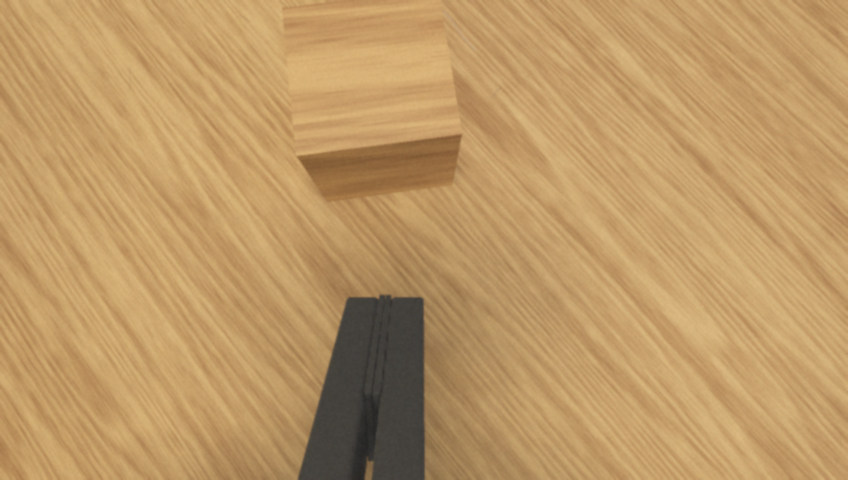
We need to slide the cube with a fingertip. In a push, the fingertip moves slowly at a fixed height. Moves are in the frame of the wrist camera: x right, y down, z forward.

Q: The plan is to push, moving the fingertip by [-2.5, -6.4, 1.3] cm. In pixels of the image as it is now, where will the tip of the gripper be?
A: [306, 99]

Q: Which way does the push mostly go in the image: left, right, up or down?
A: up

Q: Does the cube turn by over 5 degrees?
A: Yes
